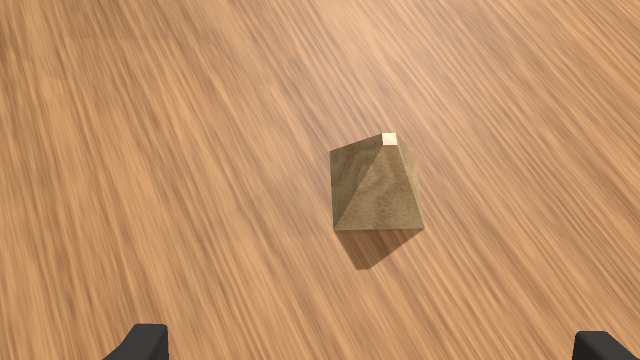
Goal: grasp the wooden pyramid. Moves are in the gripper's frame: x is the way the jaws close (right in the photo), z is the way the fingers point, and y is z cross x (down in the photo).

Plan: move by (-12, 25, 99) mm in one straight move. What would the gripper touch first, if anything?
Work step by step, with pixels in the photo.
Path of the gripper's tip: (371, 355) to (310, 274)
Height above the table: 84 mm to -9 mm
After 90 mm, a finger hits the table at (420, 295).
Answer: The table

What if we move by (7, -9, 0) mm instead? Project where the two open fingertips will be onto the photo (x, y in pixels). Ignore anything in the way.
(201, 309) and (610, 316)

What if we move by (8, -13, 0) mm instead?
(210, 293) and (621, 300)

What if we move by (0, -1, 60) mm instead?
(224, 243) and (473, 247)
